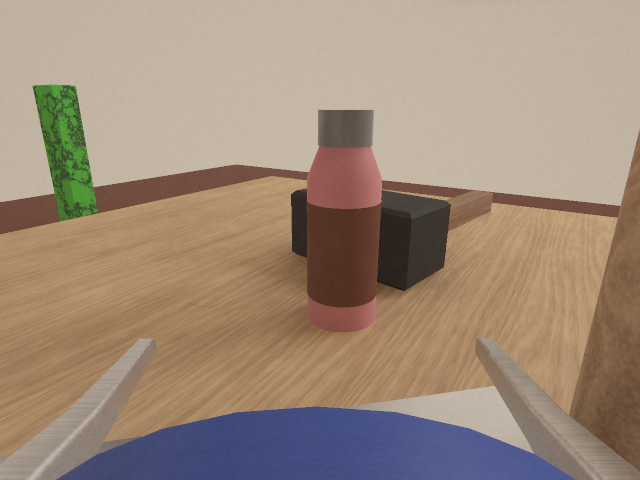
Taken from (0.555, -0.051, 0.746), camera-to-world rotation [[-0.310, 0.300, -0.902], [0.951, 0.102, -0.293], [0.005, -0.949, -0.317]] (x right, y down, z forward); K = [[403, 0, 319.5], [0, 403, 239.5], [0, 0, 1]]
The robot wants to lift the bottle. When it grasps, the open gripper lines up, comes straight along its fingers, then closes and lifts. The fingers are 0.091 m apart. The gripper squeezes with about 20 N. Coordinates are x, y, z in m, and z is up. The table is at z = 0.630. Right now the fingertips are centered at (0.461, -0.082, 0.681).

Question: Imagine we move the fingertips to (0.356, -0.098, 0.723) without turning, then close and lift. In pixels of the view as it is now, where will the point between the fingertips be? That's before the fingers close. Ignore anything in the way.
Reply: (352, 154)

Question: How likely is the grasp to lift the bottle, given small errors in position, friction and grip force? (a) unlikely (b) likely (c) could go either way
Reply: c

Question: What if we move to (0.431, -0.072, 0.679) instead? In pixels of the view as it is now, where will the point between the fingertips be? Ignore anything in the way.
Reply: (372, 310)

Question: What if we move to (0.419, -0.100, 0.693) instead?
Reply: (307, 252)

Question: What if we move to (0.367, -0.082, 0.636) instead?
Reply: (372, 324)
